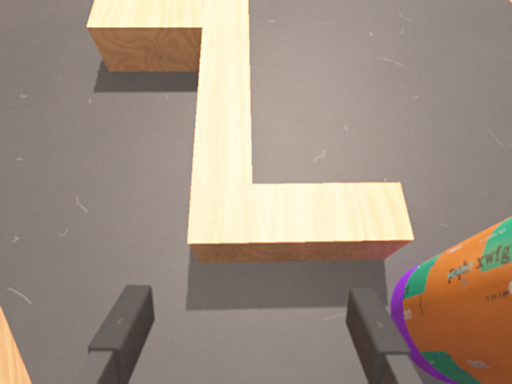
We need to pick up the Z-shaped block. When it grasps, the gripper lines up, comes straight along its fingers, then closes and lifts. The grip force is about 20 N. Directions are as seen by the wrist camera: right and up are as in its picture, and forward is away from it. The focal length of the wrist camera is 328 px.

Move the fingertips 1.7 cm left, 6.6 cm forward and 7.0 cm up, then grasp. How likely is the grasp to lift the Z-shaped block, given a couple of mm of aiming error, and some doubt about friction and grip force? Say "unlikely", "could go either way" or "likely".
likely

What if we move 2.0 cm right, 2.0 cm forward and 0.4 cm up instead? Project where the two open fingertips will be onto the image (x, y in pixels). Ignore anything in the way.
(224, 274) and (385, 277)

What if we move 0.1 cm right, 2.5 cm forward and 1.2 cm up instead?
(175, 250) and (331, 253)

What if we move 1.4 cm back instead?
(138, 319) and (360, 322)
